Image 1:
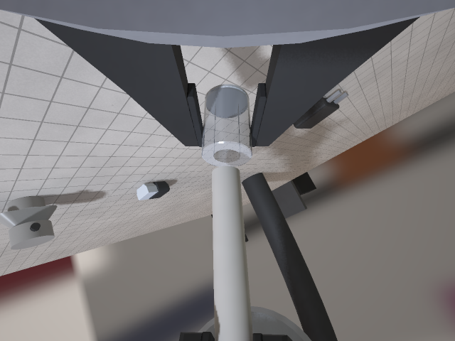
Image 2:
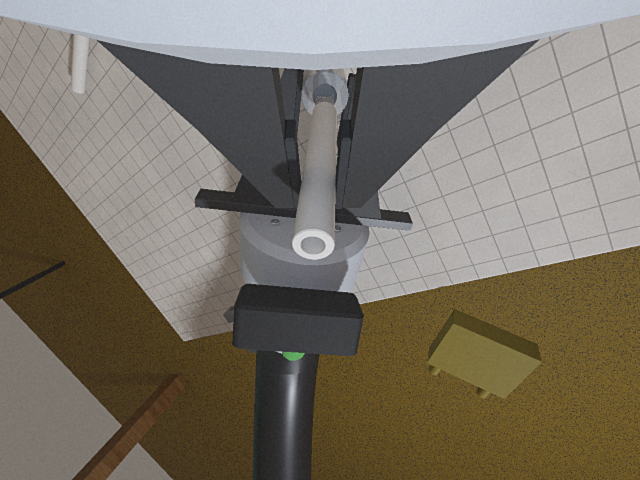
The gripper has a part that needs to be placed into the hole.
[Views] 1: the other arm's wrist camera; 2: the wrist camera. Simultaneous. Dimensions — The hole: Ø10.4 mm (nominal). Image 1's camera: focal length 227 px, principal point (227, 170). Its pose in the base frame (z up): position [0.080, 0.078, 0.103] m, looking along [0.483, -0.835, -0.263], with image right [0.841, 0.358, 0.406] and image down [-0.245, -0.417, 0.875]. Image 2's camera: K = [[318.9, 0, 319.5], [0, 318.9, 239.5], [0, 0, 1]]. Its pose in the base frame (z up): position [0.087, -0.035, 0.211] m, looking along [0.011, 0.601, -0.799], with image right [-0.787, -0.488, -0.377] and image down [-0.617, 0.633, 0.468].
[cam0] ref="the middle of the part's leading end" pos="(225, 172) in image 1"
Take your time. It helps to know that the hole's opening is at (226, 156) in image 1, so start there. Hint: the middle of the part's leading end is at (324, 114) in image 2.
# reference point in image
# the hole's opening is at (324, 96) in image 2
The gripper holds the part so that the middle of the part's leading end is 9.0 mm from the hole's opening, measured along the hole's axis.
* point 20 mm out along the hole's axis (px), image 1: (226, 205)
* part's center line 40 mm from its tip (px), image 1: (232, 300)
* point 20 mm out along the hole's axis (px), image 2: (325, 115)
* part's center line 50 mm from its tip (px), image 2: (318, 182)
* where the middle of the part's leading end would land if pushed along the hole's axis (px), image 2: (324, 105)
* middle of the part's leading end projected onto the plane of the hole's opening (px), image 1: (225, 151)
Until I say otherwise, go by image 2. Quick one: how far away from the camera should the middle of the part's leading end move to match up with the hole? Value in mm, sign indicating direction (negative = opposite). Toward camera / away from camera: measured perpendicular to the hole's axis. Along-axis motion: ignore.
-3.8
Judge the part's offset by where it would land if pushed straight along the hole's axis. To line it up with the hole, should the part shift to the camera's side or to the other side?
the camera's side
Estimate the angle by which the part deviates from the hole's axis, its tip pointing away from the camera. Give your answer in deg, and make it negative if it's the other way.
0
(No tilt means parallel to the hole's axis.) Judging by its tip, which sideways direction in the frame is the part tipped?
Right
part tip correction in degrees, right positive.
-3
